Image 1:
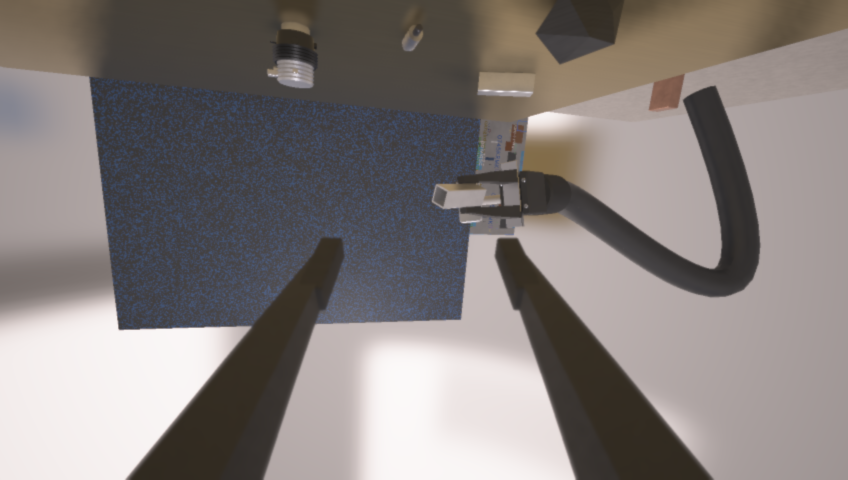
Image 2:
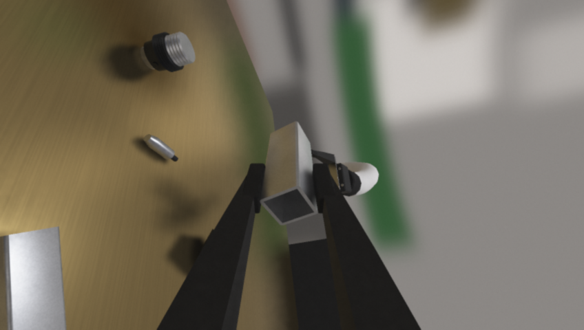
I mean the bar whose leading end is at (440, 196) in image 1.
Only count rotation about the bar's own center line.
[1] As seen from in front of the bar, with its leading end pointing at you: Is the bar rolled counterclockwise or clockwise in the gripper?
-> Clockwise
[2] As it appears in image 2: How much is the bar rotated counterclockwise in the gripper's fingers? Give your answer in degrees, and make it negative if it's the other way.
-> 29
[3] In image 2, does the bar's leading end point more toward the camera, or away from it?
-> Away
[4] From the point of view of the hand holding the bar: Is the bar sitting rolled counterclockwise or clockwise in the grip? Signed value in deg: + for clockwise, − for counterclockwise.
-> -29
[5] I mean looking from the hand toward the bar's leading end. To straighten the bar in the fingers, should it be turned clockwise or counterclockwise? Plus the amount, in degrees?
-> Clockwise, 29°
